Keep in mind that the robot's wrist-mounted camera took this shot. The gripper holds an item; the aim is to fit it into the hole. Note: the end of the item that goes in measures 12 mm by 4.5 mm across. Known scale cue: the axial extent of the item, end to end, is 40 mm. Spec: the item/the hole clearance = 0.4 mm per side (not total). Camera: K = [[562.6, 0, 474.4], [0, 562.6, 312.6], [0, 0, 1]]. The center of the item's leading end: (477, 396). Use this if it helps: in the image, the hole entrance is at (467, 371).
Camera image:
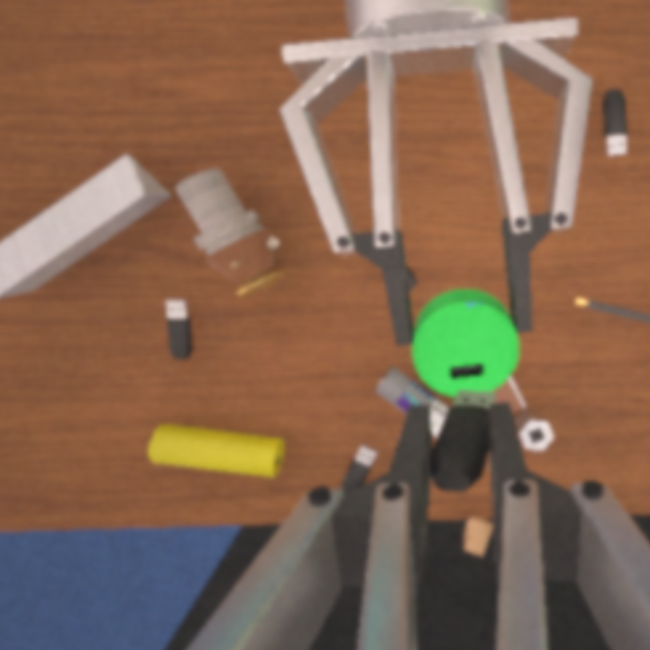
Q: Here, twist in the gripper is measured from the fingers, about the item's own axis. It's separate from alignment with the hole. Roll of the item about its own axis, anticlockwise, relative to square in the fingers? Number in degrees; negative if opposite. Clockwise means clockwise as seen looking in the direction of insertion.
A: 0
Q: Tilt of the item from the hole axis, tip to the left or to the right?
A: Right
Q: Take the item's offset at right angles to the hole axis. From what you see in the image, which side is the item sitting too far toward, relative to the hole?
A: The right
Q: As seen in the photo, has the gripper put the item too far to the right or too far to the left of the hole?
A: It has put it too far to the right.
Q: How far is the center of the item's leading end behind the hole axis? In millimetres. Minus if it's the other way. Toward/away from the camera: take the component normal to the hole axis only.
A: -7.3
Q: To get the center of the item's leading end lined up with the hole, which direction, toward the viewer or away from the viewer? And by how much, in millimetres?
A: 7.3 mm away
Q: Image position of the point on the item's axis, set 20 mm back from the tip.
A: (465, 434)
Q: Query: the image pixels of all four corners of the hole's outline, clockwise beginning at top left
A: (449, 367), (483, 363), (484, 375), (450, 379)
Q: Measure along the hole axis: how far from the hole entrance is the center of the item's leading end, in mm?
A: 30.9 mm
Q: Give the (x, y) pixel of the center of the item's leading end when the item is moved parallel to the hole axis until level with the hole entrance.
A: (470, 353)
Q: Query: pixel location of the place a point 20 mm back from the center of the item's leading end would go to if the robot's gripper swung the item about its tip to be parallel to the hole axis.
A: (482, 433)
